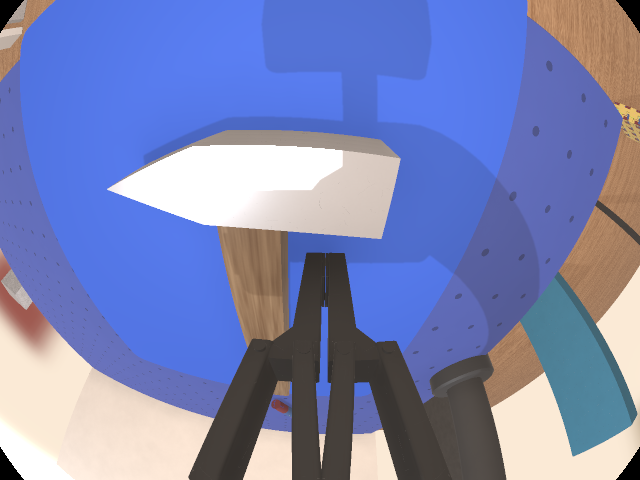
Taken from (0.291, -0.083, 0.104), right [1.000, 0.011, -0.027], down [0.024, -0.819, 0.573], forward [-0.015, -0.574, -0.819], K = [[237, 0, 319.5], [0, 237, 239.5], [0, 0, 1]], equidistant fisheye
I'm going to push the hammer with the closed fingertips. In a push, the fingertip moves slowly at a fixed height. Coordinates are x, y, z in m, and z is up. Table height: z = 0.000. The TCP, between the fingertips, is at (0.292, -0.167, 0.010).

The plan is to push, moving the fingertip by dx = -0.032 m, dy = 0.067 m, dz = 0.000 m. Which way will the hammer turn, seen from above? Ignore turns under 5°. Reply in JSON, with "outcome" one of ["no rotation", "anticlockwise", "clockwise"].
{"outcome": "anticlockwise"}

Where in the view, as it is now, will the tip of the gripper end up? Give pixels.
(248, 139)

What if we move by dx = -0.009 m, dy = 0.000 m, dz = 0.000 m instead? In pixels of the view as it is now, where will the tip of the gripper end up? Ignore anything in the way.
(309, 268)
